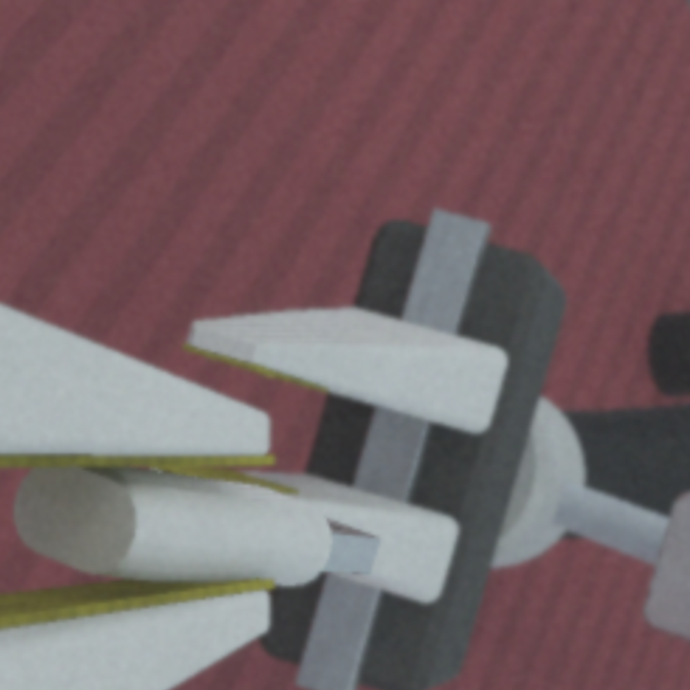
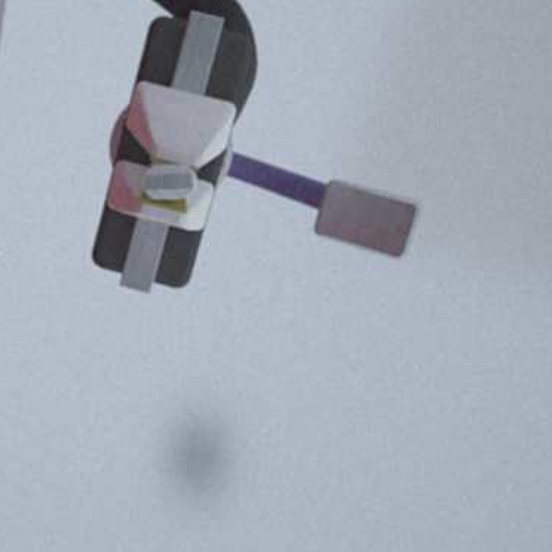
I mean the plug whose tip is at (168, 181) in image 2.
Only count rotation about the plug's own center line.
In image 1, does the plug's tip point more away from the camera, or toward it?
away
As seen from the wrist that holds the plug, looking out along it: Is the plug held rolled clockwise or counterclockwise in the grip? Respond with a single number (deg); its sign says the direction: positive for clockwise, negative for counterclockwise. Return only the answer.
17.2
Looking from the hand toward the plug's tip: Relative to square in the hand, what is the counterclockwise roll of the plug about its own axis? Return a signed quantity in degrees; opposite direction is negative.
-17.2
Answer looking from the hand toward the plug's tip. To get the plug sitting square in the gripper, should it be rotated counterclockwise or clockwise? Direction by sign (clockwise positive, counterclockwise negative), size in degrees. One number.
-17.2
